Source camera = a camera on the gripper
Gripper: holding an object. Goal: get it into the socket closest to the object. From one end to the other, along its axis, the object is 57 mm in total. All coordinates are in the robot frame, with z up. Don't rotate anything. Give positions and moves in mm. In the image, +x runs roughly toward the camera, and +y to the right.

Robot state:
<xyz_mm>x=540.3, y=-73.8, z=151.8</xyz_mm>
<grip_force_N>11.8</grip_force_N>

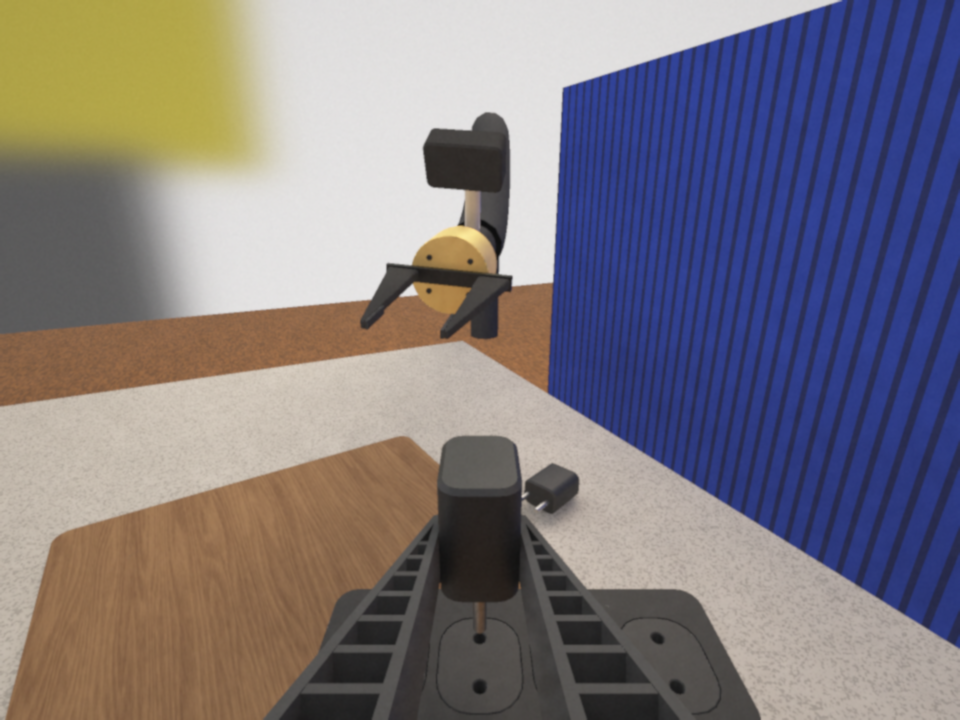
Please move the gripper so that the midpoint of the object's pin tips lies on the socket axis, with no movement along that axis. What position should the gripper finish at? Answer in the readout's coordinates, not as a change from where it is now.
x=540.3, y=-73.8, z=151.8
